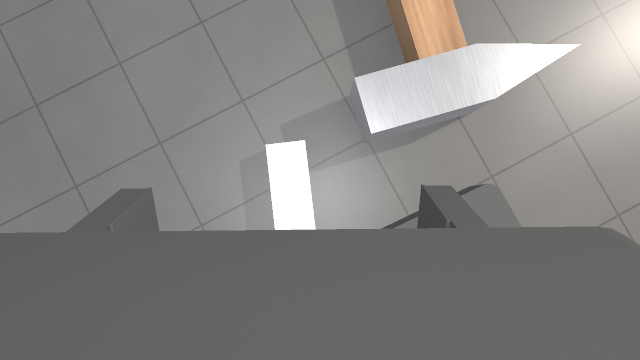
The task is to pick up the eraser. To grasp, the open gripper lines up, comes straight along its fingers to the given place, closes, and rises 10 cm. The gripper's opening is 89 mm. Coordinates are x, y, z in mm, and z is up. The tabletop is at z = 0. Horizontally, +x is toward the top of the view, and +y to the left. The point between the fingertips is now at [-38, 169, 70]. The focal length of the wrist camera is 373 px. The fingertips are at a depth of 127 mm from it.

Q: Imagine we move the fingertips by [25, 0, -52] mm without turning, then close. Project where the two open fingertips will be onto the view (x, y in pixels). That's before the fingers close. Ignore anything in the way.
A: [205, 158] and [388, 156]

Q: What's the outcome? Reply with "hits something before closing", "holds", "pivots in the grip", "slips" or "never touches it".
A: never touches it

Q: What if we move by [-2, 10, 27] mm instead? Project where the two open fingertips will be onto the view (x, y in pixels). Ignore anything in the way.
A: [72, 219] and [407, 215]

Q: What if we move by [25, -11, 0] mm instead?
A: [189, 139] and [448, 137]

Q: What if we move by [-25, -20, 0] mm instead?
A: [214, 285] and [479, 282]

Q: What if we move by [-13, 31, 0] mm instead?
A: [63, 251] and [328, 248]
